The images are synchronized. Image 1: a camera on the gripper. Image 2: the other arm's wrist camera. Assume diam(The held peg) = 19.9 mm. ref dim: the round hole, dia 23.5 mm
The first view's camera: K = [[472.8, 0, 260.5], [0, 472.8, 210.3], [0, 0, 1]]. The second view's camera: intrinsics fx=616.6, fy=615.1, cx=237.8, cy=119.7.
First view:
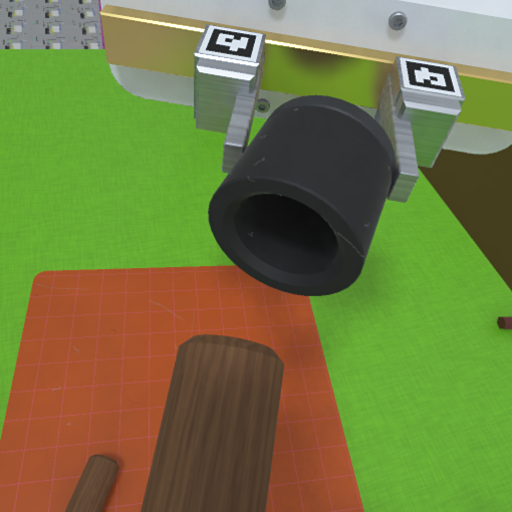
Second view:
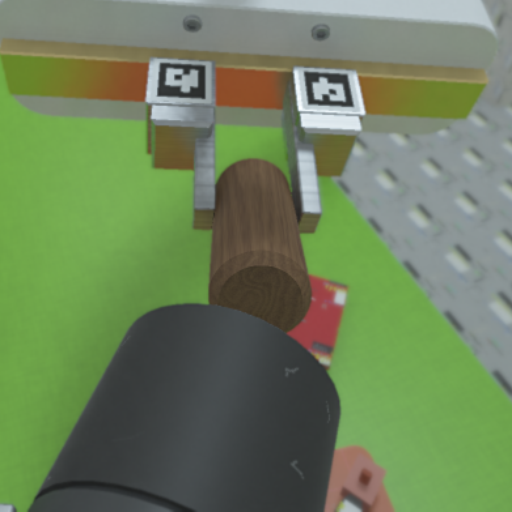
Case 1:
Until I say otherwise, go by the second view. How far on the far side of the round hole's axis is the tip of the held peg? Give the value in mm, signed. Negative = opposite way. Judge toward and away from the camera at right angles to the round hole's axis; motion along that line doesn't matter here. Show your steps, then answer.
The second view: leading end at [260, 302], round hole at [227, 383]
The first view: leading end at [233, 346], round hole at [281, 242]
Let g be the gap along the axis, d the offset away from the second view's camera, and s the offset to the right in the second view
s ≈ 0.7 mm
In the second view it looks 15.3 mm out along the axis: 0.84 g - 0.55 d = 15.3
In the first view it looks 21.3 mm out along the axis: 0.79 g + 0.6 d + 0.16 s = 21.3
Solving: g = 22.2 mm, d = 6.1 mm
Final answer: 6.1

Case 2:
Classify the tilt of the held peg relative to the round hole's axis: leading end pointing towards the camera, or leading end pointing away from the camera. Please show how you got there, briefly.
Leading end at [260, 302]
50 mm back along its center line: [252, 190]
If it were straight, that would be at [311, 155]
The difference has a component of 44.2 px away from the camera
At about 3.05 px/mm, that's 44.2 / 3.05 = 14.5 mm
Its tail end leans asin(14.5 / 50) = 17° that way, so its leading end points towards the camera
Final answer: towards

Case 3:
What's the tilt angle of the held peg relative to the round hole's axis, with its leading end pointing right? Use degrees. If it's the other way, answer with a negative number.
13
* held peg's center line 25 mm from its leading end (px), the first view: [205, 500]
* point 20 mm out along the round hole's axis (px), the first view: [241, 320]
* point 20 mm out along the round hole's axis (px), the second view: [261, 288]
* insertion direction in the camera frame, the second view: [-0.29, 0.50, -0.82]
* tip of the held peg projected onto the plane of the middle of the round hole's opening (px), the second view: [224, 407]
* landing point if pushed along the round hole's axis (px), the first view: [276, 260]

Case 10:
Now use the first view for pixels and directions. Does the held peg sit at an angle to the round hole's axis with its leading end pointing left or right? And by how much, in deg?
left, 17°

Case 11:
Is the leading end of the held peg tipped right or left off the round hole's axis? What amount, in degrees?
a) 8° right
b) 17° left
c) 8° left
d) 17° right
b
